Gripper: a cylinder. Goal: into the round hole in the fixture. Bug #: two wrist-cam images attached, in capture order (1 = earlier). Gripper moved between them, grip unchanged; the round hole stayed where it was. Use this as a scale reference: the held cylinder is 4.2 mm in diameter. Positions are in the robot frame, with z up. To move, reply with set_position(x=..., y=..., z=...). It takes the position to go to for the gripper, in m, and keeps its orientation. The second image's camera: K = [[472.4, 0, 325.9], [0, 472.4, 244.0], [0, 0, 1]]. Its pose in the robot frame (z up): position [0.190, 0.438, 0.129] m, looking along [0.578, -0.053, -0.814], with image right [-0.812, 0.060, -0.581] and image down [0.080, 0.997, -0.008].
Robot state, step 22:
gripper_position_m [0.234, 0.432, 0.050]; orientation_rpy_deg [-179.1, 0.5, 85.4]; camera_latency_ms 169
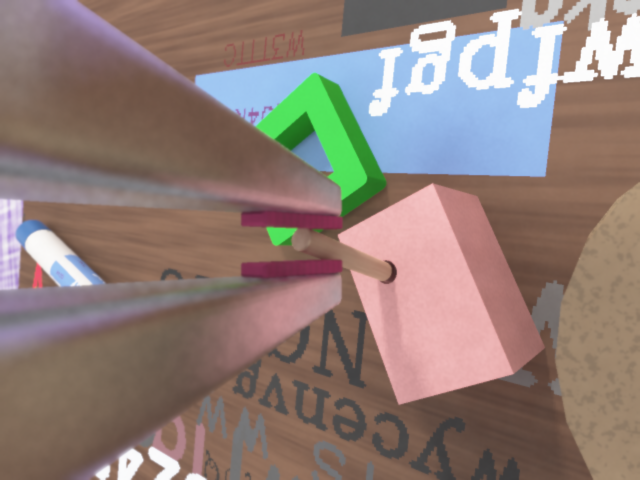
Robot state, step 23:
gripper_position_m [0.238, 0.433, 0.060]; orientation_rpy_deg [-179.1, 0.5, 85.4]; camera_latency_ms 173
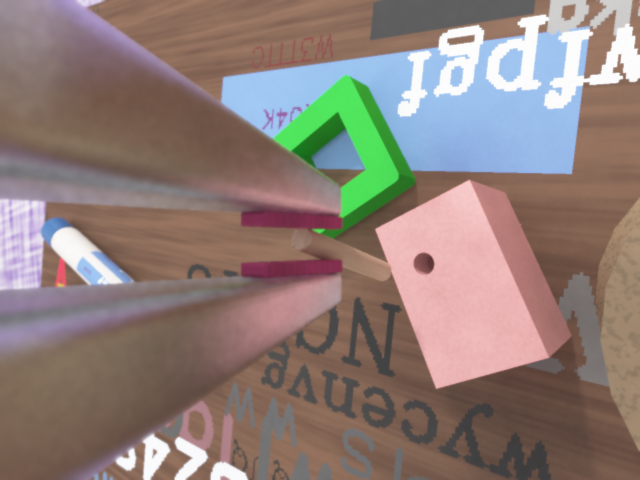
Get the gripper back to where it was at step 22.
set_position(x=0.234, y=0.432, z=0.050)
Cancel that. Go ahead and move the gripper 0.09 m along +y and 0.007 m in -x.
set_position(x=0.231, y=0.523, z=0.060)
